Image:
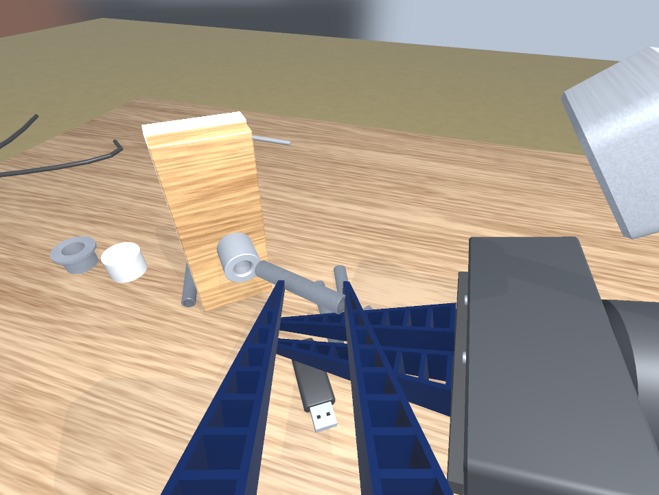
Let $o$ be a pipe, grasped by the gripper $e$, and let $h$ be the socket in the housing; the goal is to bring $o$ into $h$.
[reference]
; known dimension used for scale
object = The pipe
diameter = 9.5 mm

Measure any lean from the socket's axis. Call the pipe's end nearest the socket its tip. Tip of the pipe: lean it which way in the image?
Right
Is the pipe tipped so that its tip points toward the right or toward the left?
Its tip points toward the left.
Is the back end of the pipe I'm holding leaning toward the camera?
Yes.
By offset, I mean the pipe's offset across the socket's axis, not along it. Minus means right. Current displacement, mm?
-9 mm
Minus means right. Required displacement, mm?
9 mm
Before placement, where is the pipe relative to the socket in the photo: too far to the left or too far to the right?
It's too far to the right.
